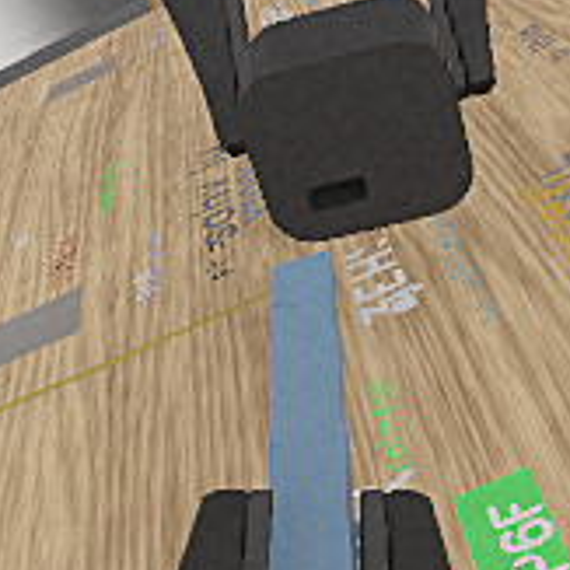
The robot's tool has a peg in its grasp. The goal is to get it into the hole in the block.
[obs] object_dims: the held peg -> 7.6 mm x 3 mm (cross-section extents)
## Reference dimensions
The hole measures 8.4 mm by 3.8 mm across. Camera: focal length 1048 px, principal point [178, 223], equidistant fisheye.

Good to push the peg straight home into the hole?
No. Swing the peg's rear end 2 deg to the left, pivoting on its leading end. Twist it 4 deg clockwise, as seen from its rear end. Shift the peg 0.46 cm to the right and 0.33 cm toward the viewer. Then guide it straight in.
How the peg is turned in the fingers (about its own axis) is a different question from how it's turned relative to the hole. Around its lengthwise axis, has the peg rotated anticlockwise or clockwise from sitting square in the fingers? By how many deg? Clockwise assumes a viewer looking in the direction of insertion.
anticlockwise, 19 deg
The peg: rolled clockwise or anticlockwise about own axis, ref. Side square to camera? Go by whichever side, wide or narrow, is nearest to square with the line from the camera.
anticlockwise
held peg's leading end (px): [303, 268]
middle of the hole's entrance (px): [337, 194]
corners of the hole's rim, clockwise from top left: [304, 189], [363, 175], [370, 199], [311, 213]
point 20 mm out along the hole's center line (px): [339, 271]
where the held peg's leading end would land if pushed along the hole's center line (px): [304, 215]
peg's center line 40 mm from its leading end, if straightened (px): [294, 484]
